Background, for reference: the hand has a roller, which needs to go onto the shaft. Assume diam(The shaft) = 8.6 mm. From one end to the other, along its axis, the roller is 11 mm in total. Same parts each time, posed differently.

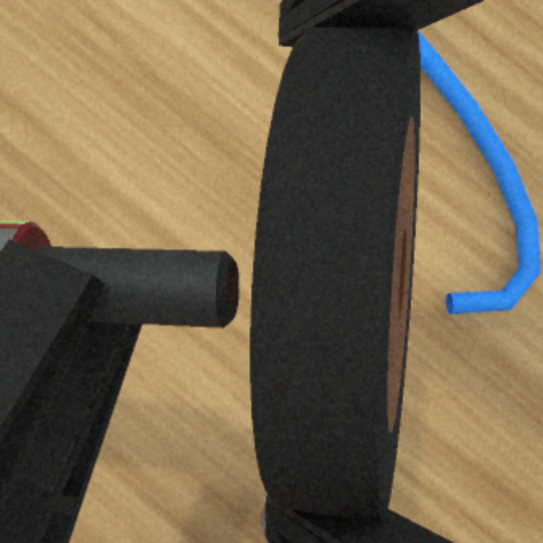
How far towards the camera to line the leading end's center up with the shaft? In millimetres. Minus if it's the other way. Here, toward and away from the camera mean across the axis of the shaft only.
0.6
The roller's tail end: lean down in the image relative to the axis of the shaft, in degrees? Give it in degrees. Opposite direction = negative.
2
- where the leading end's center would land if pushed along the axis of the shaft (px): [235, 265]

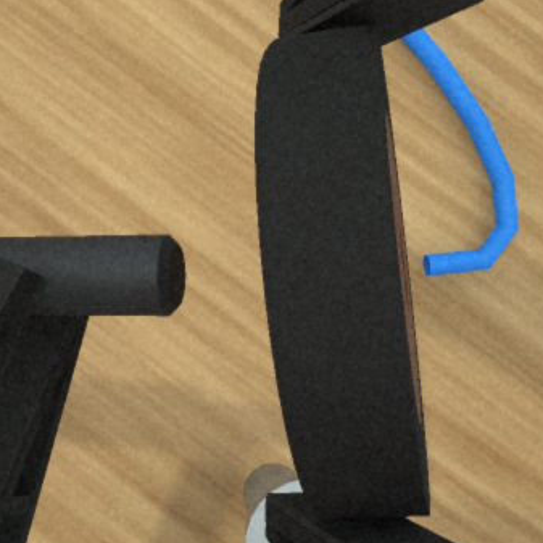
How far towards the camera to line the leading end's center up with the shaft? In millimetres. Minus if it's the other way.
8.2
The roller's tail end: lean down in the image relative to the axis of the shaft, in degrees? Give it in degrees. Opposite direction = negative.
-5
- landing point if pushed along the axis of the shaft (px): [196, 276]

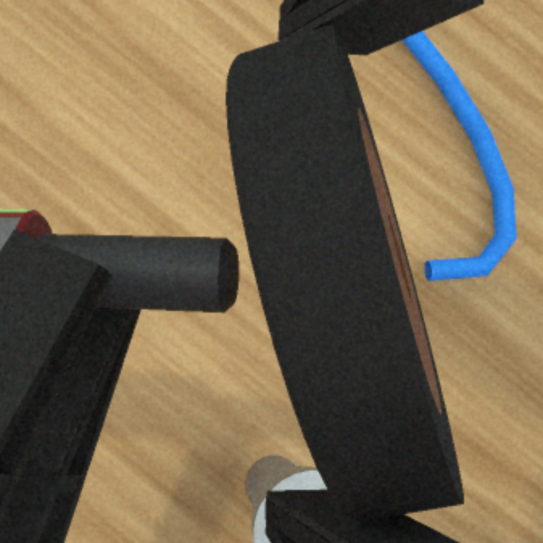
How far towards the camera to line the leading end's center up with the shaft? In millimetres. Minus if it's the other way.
-2.4
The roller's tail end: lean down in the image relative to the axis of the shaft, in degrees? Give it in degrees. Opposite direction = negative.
-16
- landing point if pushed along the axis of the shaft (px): [229, 281]

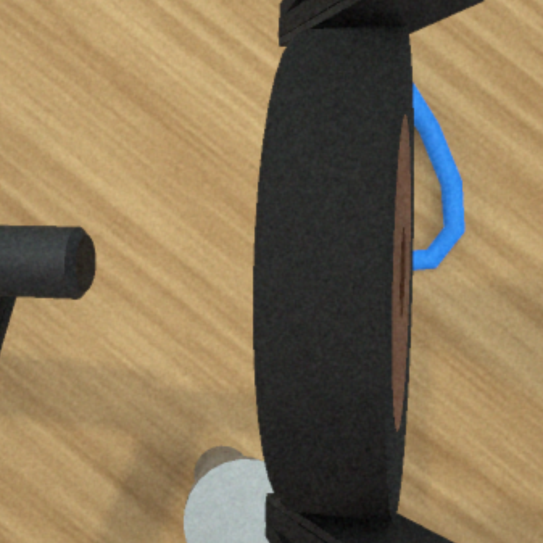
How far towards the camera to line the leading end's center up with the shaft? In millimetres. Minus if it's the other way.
0.0
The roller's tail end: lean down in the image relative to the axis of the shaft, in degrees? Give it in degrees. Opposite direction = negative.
0
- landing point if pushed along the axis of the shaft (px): [86, 263]

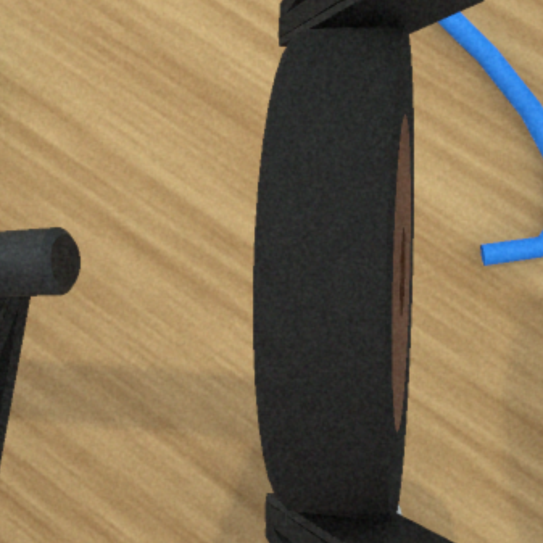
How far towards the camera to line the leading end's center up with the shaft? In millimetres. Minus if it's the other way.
0.0
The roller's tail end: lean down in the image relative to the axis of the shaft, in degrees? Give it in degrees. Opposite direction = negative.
4
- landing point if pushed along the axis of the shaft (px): [66, 278]
